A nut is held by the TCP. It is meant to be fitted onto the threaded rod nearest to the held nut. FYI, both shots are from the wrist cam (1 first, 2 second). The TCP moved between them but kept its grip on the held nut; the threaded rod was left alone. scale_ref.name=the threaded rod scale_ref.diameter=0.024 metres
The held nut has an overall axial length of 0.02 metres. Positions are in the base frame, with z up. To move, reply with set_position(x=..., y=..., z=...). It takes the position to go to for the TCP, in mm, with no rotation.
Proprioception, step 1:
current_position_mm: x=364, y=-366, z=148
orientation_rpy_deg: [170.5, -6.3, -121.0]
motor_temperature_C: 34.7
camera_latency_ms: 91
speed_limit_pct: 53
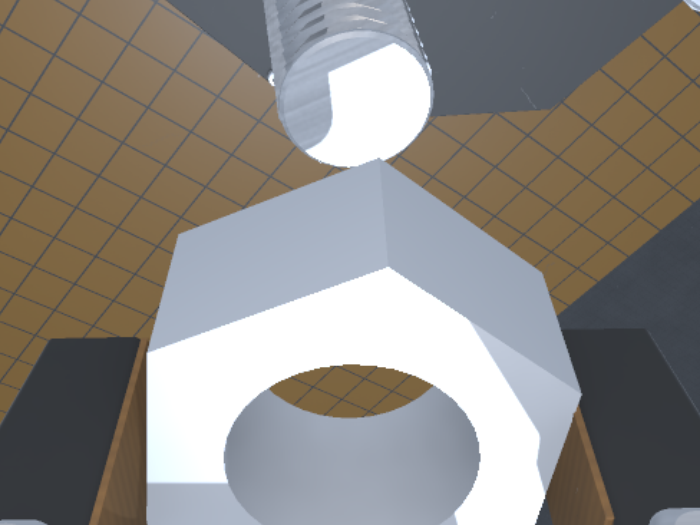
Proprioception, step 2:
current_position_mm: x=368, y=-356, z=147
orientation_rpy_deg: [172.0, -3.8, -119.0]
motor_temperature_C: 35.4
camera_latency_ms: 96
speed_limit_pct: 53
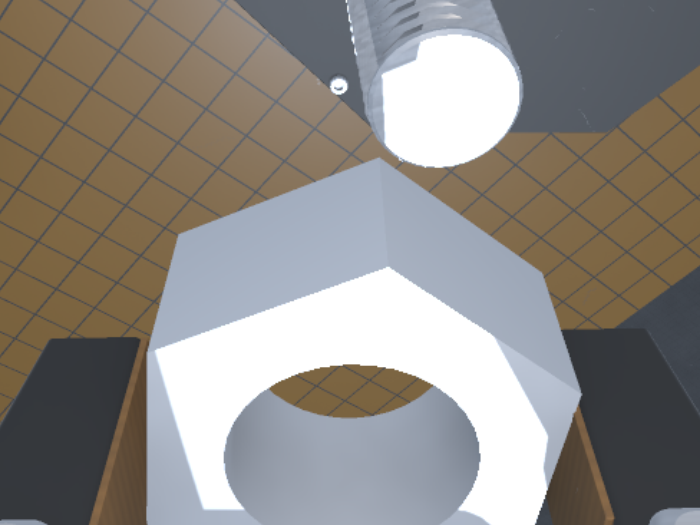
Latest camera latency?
96 ms

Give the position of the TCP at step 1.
x=364, y=-366, z=148
